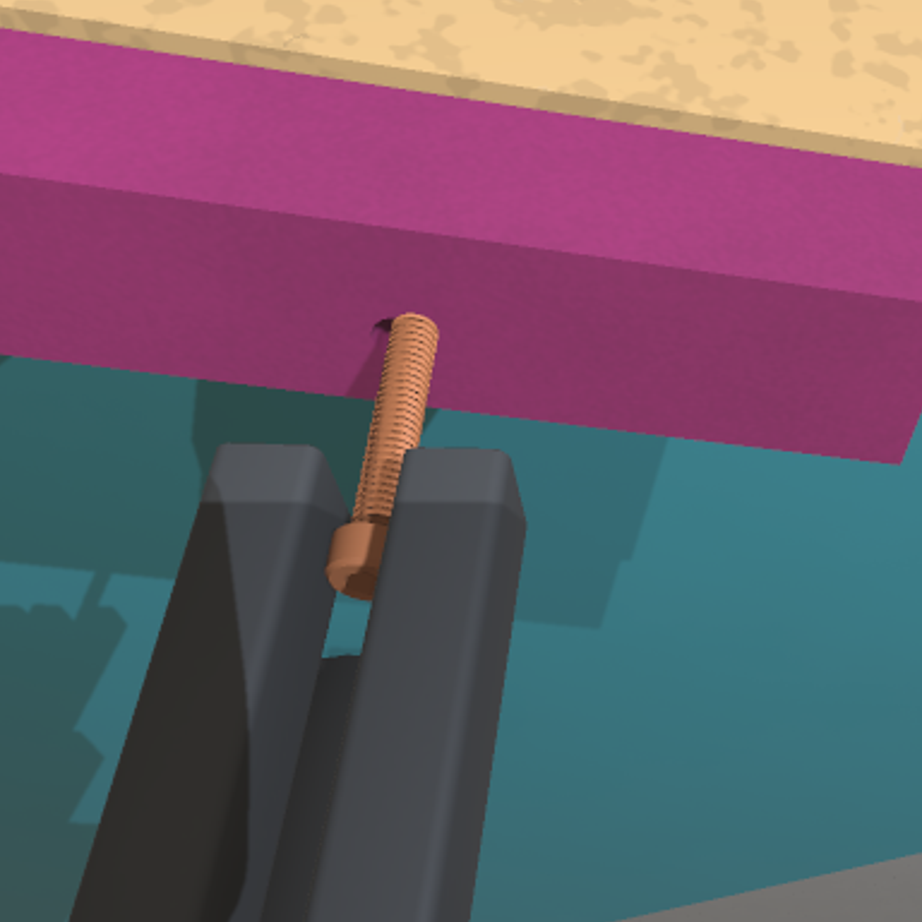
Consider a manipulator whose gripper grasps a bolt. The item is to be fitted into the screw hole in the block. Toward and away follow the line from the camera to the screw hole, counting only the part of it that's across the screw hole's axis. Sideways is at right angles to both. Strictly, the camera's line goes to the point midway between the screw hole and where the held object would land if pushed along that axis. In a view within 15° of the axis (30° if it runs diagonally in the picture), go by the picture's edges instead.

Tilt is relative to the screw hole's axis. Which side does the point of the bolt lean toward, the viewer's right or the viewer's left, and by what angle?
The viewer's left, 2°
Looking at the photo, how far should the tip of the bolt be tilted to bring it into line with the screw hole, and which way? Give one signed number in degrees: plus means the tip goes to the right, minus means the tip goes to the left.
2°
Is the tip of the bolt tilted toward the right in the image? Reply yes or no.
no
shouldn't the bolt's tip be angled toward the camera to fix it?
no
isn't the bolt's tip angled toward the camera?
yes
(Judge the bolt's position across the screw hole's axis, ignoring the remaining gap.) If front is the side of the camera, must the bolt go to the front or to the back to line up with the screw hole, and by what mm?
To the back, 2.7 mm.
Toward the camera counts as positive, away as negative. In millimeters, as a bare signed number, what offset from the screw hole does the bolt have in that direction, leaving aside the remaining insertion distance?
2.7
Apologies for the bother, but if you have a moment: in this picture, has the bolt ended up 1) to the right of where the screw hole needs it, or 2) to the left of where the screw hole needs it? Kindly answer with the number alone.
1
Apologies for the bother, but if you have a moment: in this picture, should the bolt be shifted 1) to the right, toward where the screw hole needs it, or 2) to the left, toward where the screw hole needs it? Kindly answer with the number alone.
2
